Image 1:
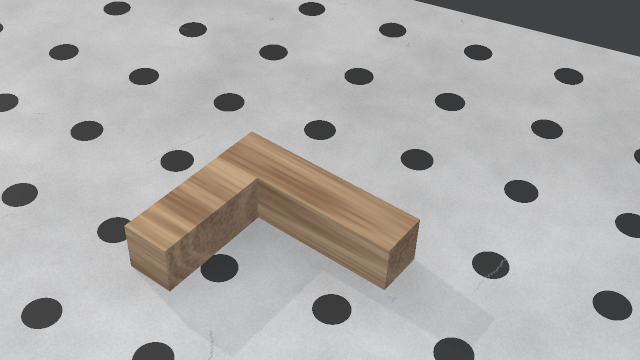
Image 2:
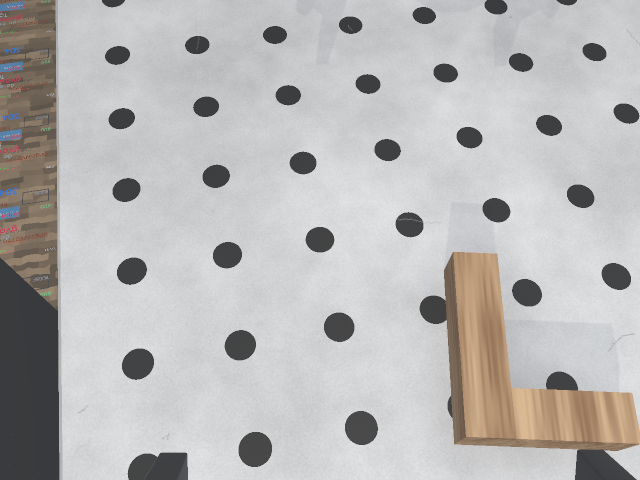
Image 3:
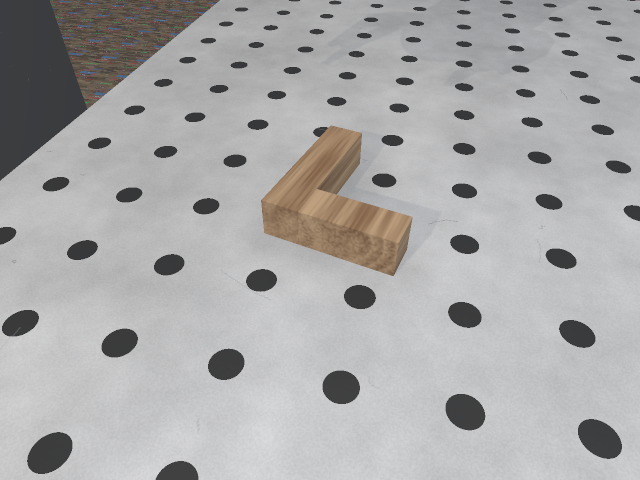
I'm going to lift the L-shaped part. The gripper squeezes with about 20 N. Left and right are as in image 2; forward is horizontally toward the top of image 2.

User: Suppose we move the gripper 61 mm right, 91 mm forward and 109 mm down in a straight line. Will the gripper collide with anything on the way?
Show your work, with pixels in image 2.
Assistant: Path of the gripper's tip: (383, 479) to (484, 280)
Height above the table: 126 mm to 17 mm
Nothing is in the way.
Answer: No.
